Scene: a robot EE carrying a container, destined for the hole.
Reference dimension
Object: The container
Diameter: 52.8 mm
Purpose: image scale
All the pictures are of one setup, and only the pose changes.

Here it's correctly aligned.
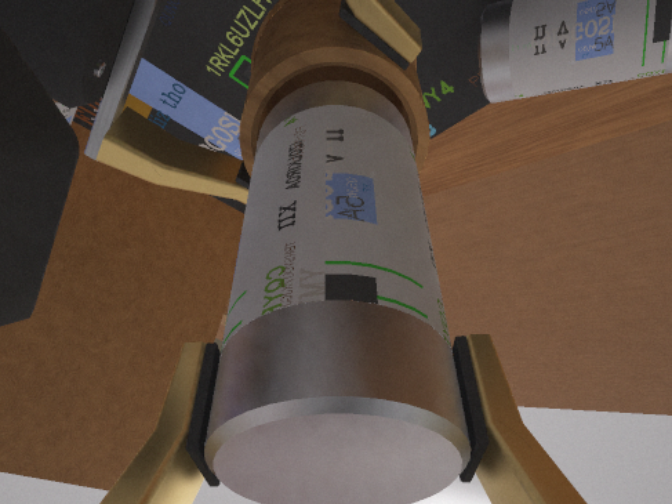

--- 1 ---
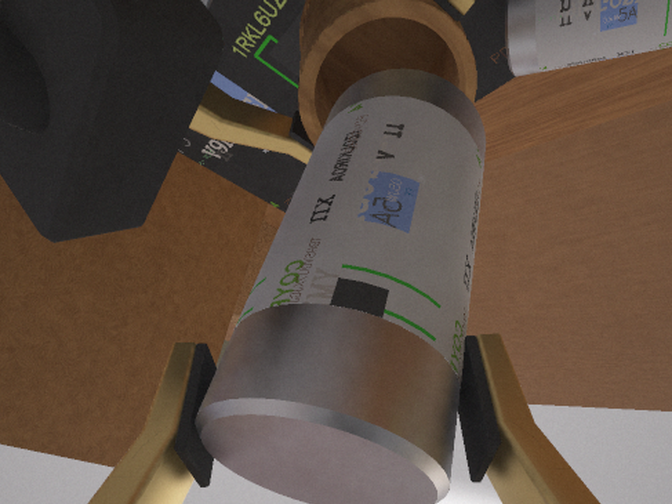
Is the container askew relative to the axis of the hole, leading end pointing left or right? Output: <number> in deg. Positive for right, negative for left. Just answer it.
14.5
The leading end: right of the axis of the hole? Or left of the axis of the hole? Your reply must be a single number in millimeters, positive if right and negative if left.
3
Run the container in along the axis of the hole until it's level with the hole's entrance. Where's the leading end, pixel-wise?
(395, 100)
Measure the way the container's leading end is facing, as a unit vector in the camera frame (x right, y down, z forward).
[0.24, -0.80, 0.56]

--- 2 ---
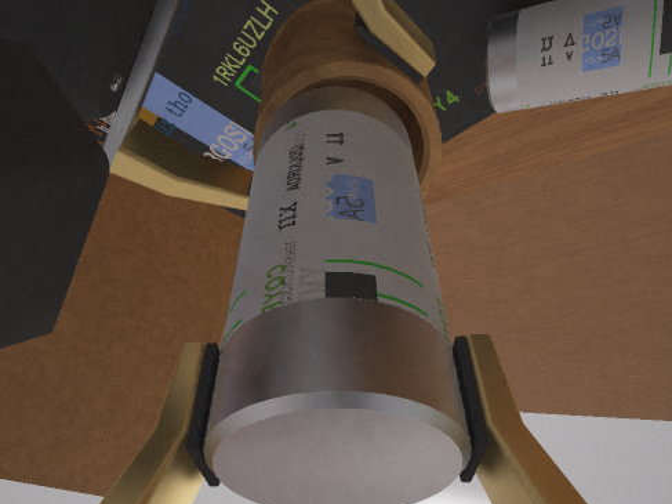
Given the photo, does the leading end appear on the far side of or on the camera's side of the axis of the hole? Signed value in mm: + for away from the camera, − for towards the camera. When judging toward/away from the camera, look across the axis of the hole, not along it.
-1
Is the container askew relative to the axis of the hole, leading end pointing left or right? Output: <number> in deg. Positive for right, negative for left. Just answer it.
0.0
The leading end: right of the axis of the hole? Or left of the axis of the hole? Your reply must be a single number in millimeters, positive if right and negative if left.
-4
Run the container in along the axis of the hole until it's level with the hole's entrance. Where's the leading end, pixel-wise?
(334, 158)
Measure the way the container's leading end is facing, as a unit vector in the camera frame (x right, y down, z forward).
[0.00, -0.77, 0.64]

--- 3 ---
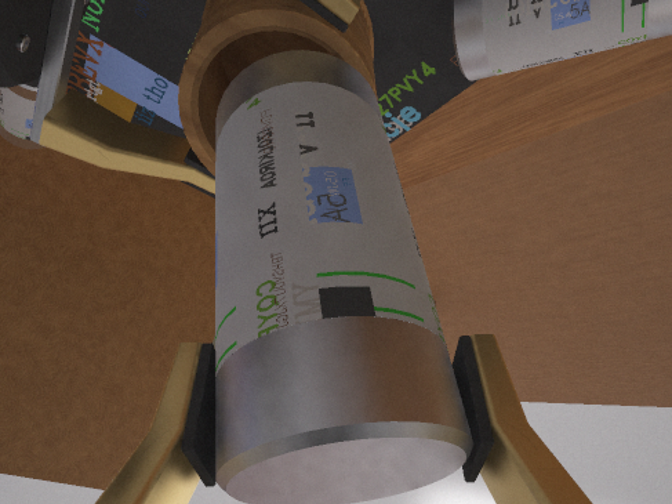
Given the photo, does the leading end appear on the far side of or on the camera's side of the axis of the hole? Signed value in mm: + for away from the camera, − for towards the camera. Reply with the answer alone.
-2
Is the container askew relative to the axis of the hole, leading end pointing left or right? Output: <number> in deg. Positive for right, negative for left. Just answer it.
-8.1
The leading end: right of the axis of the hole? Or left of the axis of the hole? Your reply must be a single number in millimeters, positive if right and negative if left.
7
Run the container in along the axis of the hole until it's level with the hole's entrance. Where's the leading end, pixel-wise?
(299, 119)
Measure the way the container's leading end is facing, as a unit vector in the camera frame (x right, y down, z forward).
[-0.12, -0.85, 0.51]

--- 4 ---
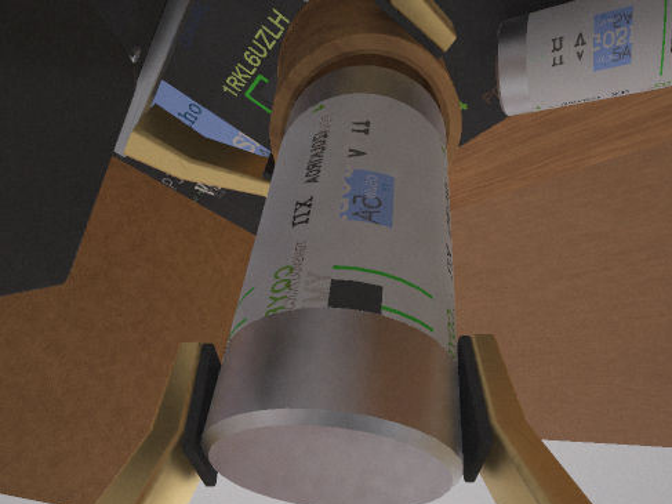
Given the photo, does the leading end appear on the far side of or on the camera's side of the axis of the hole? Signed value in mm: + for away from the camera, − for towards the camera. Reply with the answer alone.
-3
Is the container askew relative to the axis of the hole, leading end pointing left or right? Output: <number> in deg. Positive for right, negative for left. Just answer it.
6.7
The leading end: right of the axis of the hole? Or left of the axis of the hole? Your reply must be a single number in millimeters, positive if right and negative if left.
0
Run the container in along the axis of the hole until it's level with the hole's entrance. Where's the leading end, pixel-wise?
(363, 133)
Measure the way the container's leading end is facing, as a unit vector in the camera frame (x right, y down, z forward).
[0.10, -0.82, 0.57]

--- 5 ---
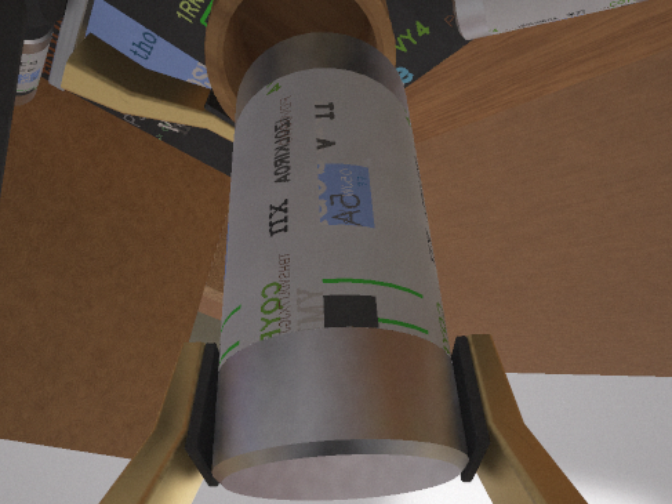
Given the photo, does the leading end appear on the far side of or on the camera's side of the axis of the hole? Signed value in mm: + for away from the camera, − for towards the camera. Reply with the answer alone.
0
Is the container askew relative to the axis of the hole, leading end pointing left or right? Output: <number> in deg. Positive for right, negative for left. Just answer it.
-0.6
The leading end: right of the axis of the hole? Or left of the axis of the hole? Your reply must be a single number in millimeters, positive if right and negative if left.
6
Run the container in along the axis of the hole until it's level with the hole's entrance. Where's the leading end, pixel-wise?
(319, 68)
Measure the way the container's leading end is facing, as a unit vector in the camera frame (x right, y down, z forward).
[-0.04, -0.89, 0.46]

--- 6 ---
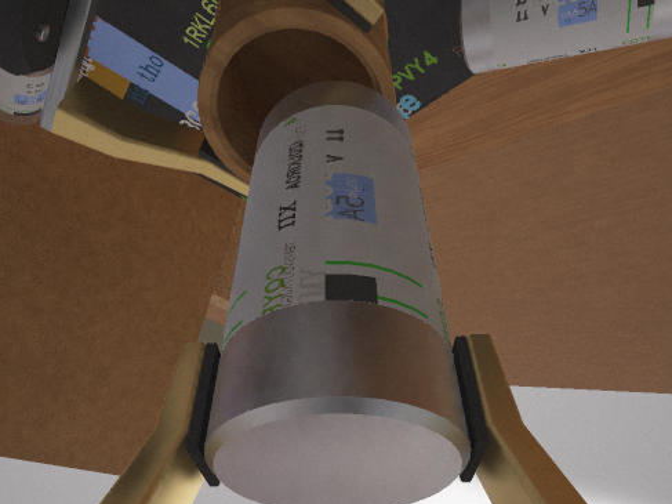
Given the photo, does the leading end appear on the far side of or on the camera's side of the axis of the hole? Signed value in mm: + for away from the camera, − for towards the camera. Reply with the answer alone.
9
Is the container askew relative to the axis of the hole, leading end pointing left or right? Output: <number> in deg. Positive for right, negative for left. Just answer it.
0.6
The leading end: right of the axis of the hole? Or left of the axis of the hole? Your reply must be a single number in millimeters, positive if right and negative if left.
13
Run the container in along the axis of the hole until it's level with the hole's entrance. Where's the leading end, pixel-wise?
(334, 145)
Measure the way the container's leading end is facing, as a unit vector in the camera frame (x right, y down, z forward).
[0.00, -0.78, 0.62]

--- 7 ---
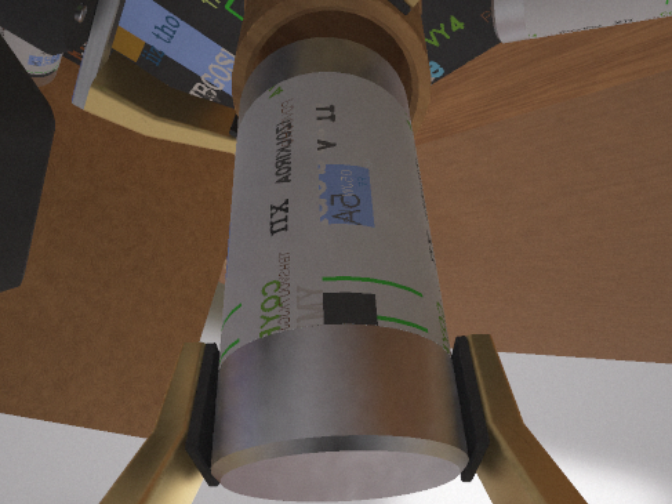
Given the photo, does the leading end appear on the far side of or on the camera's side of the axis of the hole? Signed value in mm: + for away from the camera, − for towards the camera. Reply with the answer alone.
-2
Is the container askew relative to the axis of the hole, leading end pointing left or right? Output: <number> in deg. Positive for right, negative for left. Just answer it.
-3.0
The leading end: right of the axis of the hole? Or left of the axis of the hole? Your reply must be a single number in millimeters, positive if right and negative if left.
-2
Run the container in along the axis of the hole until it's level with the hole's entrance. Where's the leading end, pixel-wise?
(324, 95)
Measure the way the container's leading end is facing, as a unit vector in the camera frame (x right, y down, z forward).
[-0.04, -0.88, 0.48]
